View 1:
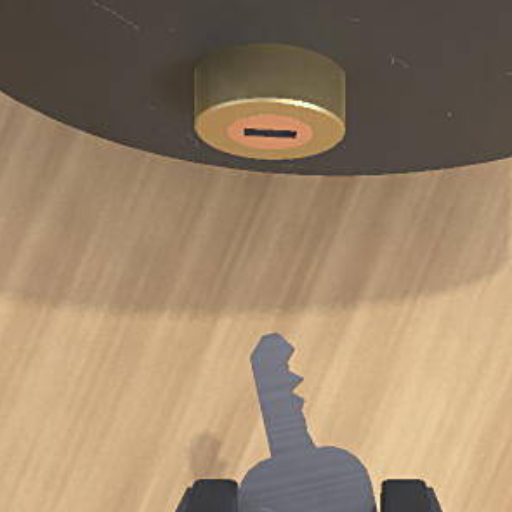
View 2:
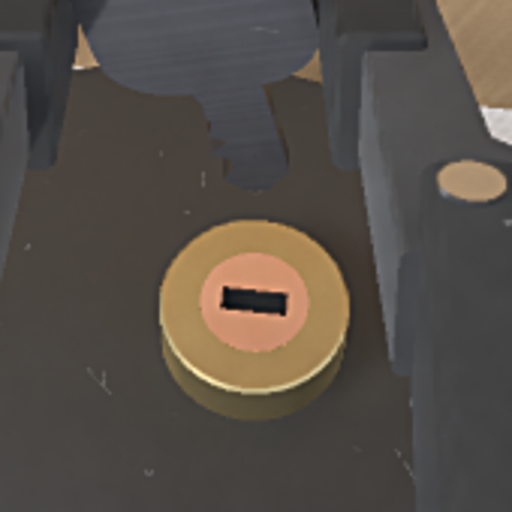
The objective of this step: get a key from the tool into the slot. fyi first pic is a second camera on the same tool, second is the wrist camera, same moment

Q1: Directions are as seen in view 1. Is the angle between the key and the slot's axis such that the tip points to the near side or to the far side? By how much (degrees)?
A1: 0°

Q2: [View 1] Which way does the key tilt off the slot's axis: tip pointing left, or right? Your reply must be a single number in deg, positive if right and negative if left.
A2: -12

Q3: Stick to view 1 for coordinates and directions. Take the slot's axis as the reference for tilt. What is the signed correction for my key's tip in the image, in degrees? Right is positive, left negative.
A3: 12°

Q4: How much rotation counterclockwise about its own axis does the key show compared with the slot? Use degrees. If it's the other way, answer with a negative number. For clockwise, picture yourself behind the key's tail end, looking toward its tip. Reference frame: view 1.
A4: 7

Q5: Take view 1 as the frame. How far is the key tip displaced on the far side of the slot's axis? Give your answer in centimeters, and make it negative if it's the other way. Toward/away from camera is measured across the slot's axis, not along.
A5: -0.28

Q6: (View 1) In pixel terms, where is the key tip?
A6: (270, 334)

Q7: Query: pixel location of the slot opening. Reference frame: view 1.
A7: (270, 133)

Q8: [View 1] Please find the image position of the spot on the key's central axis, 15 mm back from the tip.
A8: (289, 424)

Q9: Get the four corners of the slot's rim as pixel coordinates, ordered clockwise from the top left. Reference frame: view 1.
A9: (244, 127), (297, 130), (295, 138), (243, 135)

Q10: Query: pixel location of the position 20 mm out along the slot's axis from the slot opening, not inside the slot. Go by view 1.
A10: (270, 254)

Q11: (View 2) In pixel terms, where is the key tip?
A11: (258, 180)

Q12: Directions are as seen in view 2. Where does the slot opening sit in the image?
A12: (254, 301)

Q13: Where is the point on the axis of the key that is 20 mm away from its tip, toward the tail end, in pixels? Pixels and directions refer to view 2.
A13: (220, 73)

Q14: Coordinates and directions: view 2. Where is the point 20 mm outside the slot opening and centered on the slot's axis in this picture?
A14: (257, 221)

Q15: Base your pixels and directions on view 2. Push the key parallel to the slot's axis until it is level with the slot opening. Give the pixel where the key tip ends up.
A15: (252, 321)

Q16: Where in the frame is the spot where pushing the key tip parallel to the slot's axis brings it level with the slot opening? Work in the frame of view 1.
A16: (270, 126)

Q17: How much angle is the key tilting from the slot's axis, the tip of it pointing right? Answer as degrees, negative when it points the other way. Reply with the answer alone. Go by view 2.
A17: 12
